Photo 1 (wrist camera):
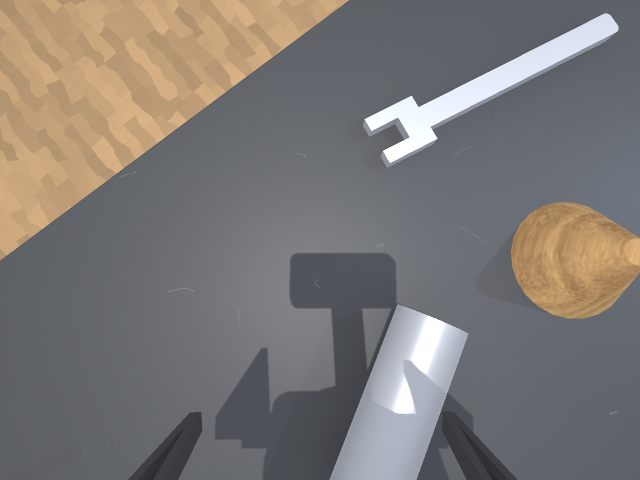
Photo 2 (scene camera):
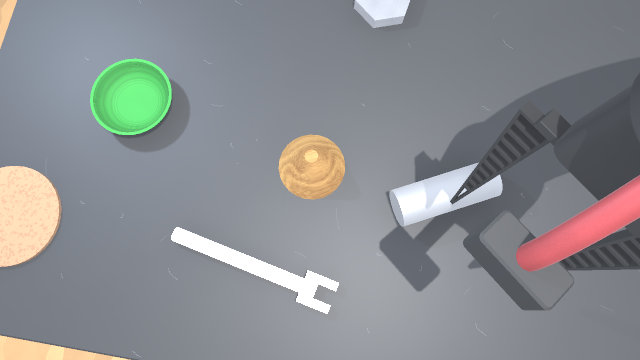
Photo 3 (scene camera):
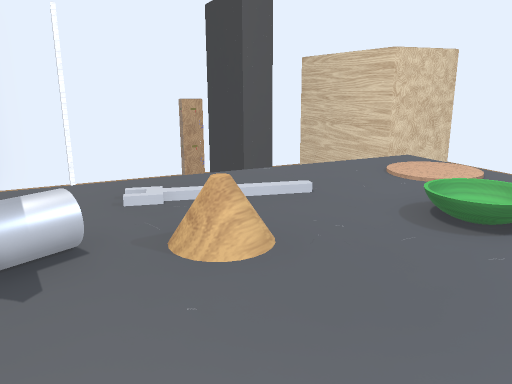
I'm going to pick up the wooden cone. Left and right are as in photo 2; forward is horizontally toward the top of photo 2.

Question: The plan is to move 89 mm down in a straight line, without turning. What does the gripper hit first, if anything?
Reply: The steel rod
